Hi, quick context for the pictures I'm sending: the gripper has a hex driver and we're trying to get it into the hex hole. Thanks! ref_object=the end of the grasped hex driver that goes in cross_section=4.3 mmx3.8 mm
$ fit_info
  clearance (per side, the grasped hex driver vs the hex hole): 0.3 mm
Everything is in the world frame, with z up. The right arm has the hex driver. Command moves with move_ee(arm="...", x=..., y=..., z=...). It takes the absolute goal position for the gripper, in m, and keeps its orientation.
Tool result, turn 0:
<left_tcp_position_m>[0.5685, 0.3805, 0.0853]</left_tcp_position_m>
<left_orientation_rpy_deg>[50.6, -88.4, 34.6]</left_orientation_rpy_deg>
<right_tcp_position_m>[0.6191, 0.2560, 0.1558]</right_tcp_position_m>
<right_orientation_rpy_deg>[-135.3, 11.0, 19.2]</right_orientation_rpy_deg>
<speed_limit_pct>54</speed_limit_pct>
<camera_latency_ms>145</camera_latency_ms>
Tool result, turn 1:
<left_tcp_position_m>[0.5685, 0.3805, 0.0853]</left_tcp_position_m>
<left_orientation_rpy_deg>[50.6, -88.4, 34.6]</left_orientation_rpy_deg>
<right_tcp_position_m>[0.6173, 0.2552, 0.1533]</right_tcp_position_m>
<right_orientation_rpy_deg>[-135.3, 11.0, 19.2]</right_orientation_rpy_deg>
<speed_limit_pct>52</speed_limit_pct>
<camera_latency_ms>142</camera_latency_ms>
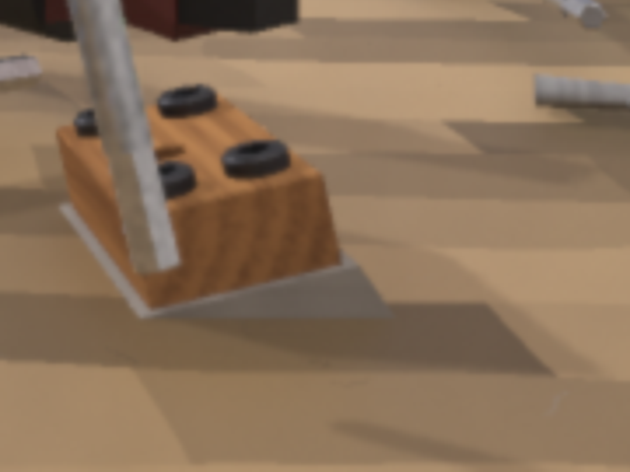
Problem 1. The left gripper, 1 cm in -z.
move_ee(arm="left", x=0.5685, y=0.3805, z=0.0753)
